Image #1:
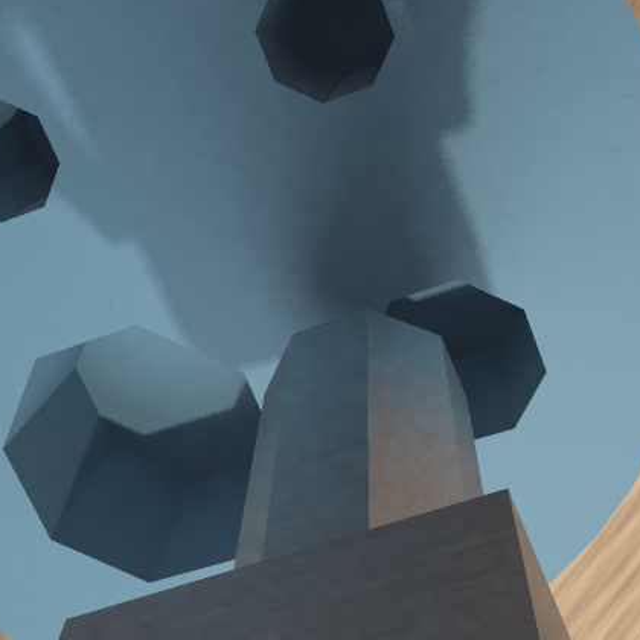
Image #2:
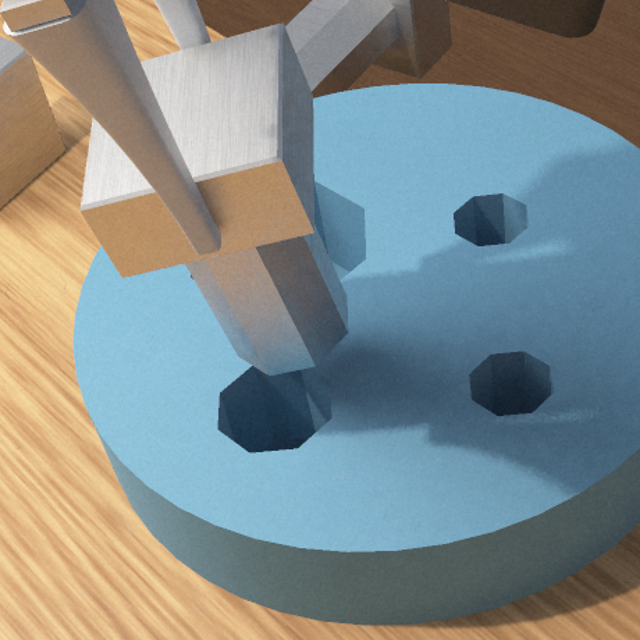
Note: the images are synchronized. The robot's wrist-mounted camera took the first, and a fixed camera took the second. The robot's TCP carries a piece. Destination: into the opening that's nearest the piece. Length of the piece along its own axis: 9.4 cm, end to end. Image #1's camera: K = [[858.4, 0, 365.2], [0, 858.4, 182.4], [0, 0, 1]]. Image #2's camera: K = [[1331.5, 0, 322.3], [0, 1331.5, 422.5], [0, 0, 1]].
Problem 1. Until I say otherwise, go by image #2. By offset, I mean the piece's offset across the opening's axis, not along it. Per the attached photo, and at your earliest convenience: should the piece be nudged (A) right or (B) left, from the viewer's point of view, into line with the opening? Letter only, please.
B
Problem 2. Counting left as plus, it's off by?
-12.2 mm
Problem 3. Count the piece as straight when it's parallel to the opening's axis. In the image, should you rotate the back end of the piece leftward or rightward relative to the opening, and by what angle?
Rightward, 9.6°
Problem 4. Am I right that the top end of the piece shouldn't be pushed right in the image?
No
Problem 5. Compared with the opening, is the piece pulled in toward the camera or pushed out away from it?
Pushed out
